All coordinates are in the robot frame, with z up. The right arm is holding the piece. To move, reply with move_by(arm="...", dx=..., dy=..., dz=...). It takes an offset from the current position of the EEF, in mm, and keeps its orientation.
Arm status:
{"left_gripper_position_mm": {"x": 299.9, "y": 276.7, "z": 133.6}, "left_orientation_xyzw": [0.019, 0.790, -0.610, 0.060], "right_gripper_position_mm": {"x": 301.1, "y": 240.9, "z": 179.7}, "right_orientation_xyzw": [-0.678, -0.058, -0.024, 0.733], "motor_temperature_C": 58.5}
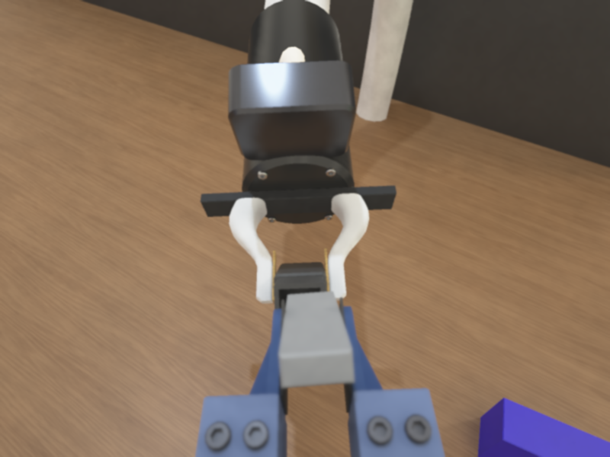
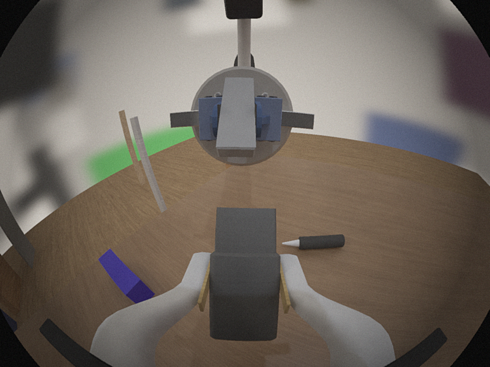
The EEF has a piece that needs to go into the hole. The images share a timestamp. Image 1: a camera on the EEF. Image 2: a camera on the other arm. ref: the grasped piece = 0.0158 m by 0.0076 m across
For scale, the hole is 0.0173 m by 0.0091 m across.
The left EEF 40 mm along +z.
move_by(arm="left", dx=0.0, dy=0.0, dz=40.0)
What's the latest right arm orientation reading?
[-0.678, -0.058, -0.024, 0.733]
